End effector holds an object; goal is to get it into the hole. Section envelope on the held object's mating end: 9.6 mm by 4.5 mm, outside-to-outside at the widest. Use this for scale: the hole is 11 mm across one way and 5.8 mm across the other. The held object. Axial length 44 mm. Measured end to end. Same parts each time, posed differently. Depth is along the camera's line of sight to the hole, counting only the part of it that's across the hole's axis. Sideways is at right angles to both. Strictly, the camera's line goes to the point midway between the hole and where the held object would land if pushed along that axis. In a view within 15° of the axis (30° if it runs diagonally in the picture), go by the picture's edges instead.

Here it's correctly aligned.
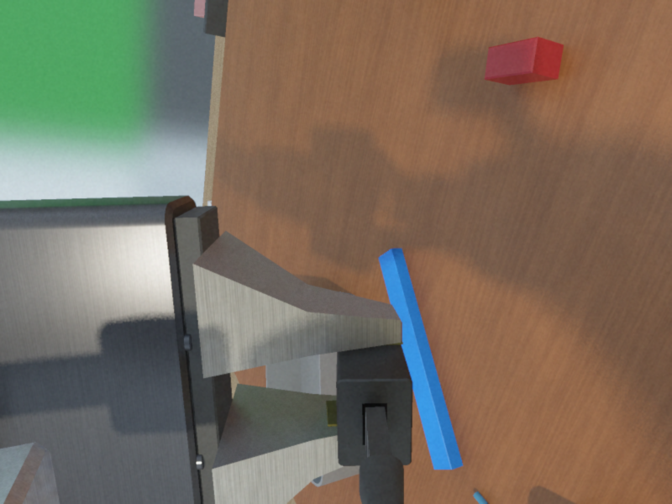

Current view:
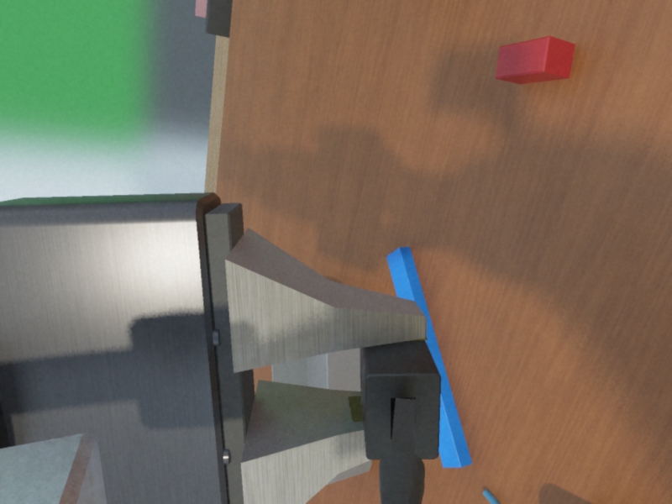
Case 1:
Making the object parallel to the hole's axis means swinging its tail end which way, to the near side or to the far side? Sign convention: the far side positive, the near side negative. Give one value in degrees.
-2
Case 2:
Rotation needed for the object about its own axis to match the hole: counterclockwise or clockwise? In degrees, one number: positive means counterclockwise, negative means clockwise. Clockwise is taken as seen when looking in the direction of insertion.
0
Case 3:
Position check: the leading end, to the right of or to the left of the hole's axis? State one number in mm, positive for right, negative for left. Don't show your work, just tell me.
0.7
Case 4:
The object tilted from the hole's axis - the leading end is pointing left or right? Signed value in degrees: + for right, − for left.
10
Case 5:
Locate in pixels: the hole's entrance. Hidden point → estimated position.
(402, 418)
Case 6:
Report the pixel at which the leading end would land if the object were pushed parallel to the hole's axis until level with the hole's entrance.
(404, 410)
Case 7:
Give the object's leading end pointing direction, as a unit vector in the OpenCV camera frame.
[0.18, -0.29, 0.94]
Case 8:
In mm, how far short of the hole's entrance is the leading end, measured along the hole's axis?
2.2 mm

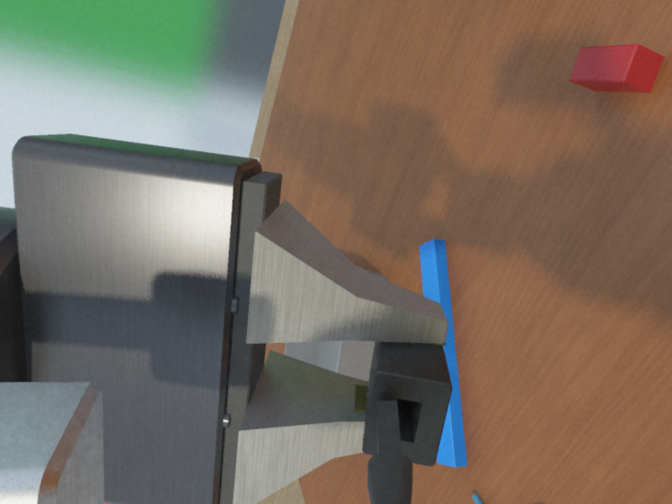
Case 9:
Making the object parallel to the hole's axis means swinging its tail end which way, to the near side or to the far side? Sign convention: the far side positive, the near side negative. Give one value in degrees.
0
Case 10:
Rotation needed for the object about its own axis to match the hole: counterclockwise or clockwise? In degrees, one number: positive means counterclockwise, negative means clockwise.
-9
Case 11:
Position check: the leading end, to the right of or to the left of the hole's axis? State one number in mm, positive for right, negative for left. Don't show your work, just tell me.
-4.3
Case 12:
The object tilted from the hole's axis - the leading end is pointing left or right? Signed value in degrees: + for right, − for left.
-3
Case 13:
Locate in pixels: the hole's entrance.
(405, 420)
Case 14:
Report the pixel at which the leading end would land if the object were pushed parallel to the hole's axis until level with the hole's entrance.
(387, 417)
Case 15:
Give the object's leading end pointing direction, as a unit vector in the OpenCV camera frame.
[0.08, -0.27, 0.96]
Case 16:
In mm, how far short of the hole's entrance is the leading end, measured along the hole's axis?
0.3 mm

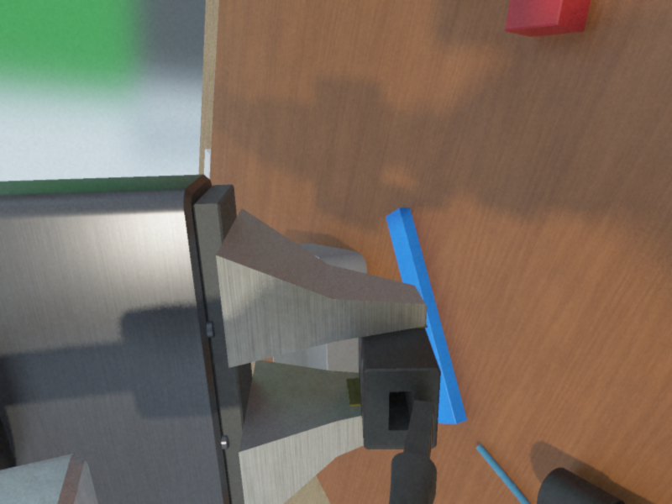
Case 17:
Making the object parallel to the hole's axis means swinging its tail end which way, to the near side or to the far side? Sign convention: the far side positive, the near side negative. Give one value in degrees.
6
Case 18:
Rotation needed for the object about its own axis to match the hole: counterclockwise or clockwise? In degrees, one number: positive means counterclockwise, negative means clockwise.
0
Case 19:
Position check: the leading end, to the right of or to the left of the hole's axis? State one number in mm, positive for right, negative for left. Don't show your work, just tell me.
4.7
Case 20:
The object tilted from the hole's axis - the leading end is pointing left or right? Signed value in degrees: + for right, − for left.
15
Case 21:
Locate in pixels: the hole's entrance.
(401, 411)
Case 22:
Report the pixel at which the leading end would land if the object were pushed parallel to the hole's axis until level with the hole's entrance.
(421, 411)
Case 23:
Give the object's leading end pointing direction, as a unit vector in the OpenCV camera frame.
[0.28, -0.28, 0.92]
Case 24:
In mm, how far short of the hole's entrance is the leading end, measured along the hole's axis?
2.4 mm

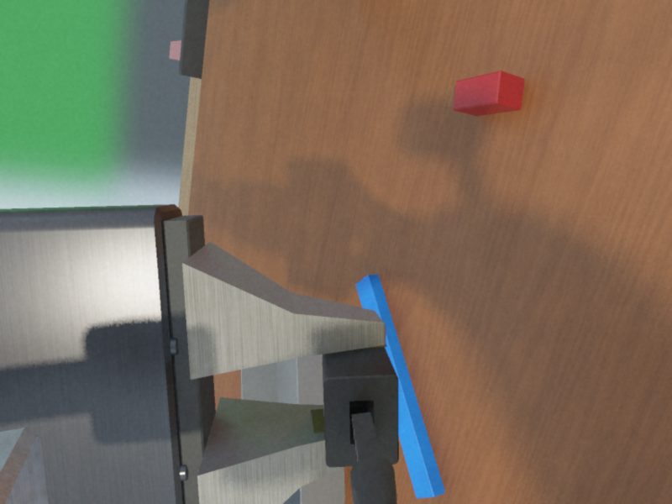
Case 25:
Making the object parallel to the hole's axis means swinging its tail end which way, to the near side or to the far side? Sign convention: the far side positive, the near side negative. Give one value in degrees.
-2
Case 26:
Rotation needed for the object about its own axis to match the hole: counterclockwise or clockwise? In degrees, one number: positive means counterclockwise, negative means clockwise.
-5
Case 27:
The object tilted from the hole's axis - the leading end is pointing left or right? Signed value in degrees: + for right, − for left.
0
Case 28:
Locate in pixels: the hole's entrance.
(361, 422)
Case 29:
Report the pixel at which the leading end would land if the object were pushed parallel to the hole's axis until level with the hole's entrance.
(362, 428)
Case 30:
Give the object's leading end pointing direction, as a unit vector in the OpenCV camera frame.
[-0.05, -0.18, 0.98]
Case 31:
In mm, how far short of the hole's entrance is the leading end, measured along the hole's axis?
1.3 mm

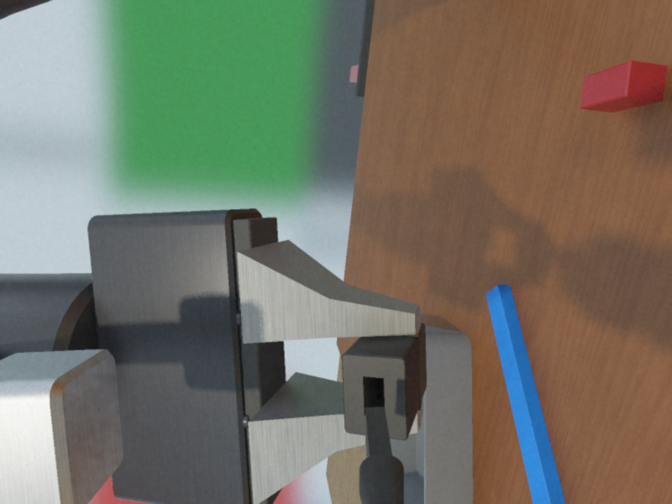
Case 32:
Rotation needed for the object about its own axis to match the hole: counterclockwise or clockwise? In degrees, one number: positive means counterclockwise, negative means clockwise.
2
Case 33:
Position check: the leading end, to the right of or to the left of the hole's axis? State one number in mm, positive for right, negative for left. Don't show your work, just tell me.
3.5
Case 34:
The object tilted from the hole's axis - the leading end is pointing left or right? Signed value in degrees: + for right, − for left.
-19
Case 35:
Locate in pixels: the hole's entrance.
(373, 397)
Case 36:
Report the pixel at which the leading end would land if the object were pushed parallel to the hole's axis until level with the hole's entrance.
(388, 398)
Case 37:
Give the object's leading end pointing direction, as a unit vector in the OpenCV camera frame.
[0.01, -0.22, 0.98]
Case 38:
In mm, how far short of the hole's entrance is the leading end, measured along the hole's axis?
15.0 mm

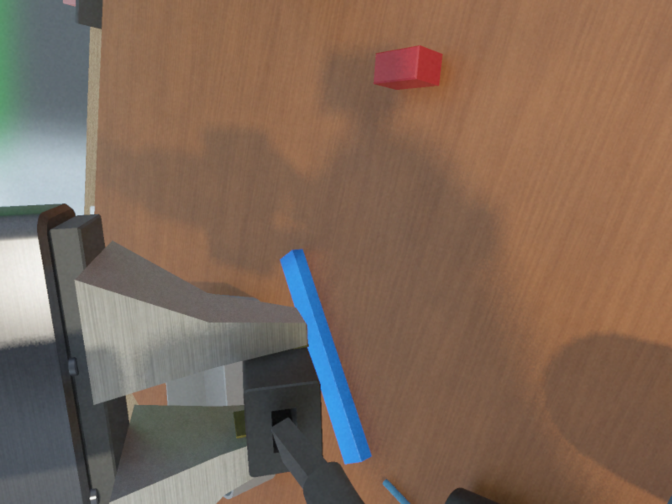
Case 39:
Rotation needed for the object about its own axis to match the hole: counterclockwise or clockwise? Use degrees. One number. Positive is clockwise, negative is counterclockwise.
14
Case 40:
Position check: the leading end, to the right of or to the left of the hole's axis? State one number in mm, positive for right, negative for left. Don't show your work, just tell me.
-0.3
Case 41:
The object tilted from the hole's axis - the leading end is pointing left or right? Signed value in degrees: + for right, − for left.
-19
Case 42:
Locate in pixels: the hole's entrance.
(284, 430)
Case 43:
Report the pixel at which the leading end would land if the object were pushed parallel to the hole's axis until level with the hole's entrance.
(283, 429)
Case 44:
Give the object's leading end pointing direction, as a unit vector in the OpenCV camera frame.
[-0.51, -0.19, 0.84]
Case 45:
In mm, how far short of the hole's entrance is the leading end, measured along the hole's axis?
3.7 mm

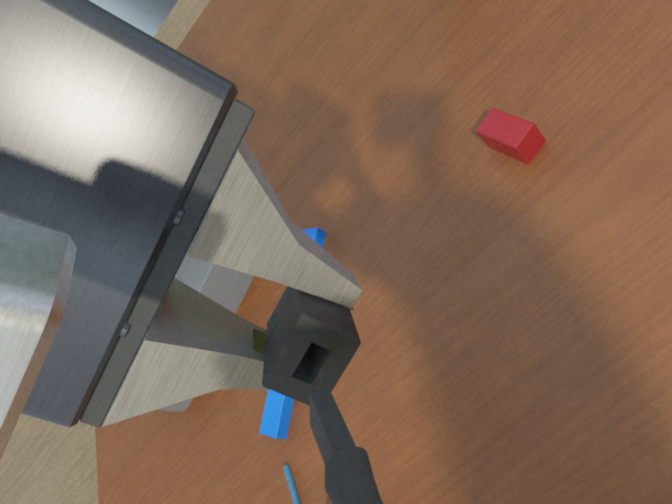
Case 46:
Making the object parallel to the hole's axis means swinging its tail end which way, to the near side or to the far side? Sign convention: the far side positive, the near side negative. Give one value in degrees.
-8
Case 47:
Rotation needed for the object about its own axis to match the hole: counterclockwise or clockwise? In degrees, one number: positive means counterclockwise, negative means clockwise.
-30
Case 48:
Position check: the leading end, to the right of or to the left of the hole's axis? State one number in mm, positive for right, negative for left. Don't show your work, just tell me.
0.6
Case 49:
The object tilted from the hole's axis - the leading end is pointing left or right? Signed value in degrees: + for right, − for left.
-11
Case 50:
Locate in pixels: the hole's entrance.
(311, 363)
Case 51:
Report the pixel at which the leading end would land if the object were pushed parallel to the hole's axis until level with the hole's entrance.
(314, 368)
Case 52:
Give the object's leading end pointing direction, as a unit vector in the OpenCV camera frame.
[-0.31, -0.39, 0.87]
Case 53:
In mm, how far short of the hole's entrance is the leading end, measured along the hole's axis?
15.4 mm
